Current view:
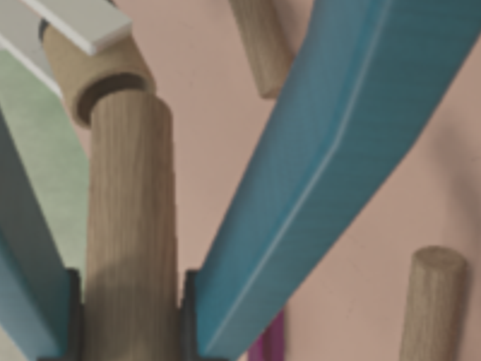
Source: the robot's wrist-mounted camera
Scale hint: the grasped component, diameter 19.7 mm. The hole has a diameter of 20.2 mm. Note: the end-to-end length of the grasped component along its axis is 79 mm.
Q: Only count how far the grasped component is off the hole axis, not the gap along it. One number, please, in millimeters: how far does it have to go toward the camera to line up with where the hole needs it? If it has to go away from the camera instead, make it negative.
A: -5.3 mm
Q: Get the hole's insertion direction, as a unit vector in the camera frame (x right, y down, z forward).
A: [-0.33, -0.86, 0.39]
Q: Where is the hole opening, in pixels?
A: [114, 101]
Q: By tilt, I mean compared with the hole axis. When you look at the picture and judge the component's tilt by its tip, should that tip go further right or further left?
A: The tip should go further left.
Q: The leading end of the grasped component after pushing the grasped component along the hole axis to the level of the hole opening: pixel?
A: [117, 84]
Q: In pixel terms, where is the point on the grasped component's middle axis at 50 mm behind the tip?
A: [131, 292]
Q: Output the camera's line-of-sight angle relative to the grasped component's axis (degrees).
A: 47°
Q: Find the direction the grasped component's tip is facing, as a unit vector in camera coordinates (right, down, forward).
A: [0.00, -0.90, 0.44]
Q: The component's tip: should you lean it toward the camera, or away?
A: toward
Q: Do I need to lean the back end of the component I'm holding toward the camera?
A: No.
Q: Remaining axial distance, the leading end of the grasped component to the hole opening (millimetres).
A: 11.0 mm
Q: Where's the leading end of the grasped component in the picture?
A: [132, 115]
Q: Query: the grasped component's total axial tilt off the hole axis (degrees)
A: 19°
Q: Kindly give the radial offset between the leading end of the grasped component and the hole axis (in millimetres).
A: 5.9 mm
